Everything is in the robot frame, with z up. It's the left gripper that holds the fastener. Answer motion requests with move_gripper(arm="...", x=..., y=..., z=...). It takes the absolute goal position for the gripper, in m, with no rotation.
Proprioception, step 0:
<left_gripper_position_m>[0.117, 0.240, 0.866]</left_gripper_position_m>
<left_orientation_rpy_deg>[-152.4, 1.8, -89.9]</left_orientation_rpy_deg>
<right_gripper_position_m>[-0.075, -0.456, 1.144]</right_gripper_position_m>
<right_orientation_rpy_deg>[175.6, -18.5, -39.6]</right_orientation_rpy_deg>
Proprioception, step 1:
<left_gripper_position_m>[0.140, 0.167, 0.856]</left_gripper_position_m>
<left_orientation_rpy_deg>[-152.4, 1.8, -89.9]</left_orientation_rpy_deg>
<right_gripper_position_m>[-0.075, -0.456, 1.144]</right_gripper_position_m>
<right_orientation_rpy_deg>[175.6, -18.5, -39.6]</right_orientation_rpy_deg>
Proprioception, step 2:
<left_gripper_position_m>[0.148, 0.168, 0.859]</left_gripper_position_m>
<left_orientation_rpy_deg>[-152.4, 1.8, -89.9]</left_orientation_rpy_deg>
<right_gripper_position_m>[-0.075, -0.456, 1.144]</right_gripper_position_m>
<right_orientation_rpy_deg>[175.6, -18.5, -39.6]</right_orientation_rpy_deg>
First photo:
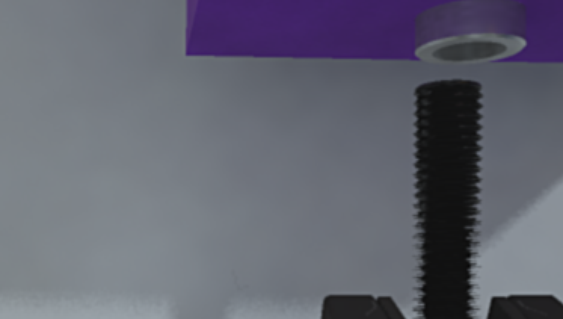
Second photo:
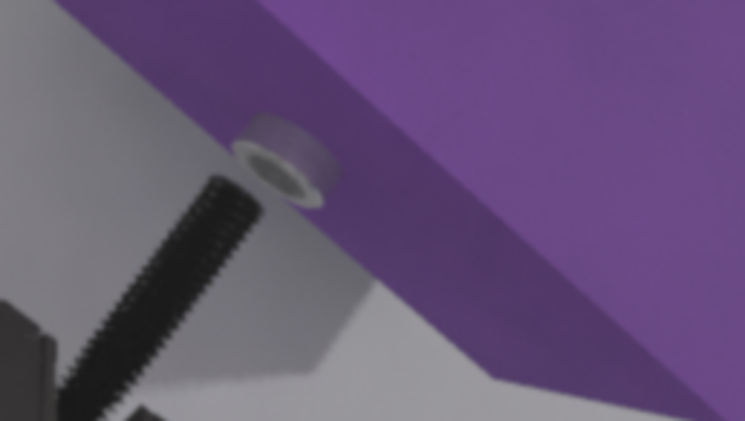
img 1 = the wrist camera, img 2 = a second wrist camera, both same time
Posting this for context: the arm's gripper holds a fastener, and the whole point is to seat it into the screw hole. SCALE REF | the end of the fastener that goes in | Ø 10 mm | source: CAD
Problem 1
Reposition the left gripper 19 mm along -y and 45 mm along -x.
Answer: move_gripper(arm="left", x=0.103, y=0.149, z=0.859)
